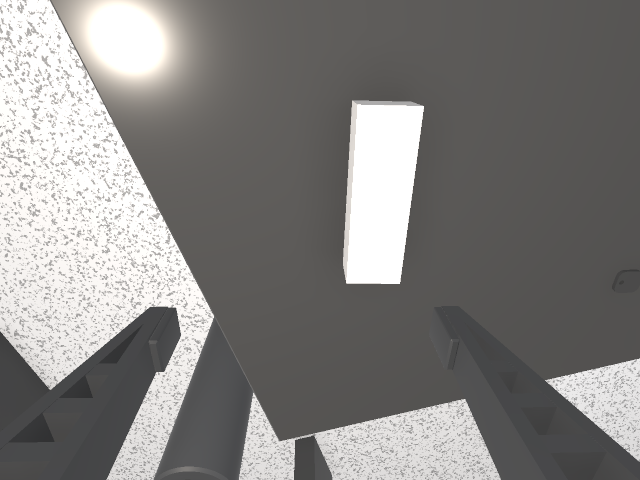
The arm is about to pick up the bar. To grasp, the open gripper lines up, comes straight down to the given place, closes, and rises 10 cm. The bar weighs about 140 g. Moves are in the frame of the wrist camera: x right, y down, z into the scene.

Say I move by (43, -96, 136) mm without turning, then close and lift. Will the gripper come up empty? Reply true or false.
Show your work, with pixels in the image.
Open fingertips: (326, 126) and (434, 127)
Their height above the table: 16 mm
Way in: clear.
The fingers overlap it by 15 mm from their tips.
Width at the pads: 39 mm
Once gripped, the pads press on it head-on.
Weight: about 140 g
Center of mass: (377, 196), 48 mm horizontally from the middle of where it's gripped
The pads can hold that.
Answer: false

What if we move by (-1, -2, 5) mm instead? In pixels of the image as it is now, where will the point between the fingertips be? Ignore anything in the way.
(302, 308)

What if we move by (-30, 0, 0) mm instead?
(201, 320)

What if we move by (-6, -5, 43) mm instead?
(296, 285)

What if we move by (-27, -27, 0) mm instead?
(212, 226)
